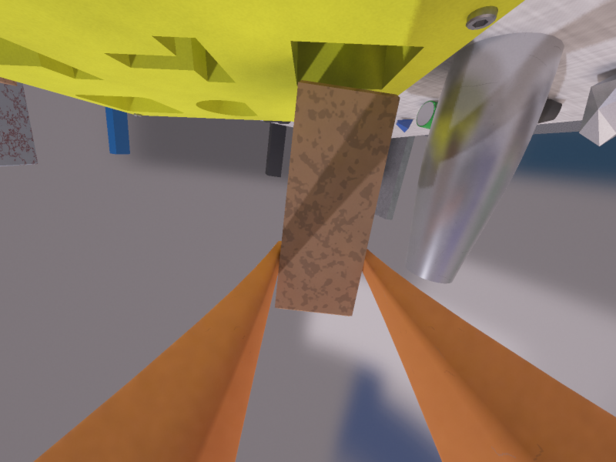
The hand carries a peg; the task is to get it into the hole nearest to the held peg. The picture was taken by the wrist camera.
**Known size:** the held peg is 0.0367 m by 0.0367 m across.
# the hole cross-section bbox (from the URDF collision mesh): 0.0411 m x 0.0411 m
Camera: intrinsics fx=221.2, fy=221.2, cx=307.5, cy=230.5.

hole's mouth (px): (346, 70)
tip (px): (342, 100)
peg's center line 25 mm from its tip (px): (333, 161)
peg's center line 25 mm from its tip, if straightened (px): (337, 161)
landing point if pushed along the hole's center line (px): (344, 76)
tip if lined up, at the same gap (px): (344, 96)
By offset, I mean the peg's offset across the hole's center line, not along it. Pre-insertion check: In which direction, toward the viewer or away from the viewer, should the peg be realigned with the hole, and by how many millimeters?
Toward the viewer, 5.9 mm
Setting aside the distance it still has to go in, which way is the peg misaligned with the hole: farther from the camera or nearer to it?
Farther
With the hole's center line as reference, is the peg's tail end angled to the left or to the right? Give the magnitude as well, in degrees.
5° left
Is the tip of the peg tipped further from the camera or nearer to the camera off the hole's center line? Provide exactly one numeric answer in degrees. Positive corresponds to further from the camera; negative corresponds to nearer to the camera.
1
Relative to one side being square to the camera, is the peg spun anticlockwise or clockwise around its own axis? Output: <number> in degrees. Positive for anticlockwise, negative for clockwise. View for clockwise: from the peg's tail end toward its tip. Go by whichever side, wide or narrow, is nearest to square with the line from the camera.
-6
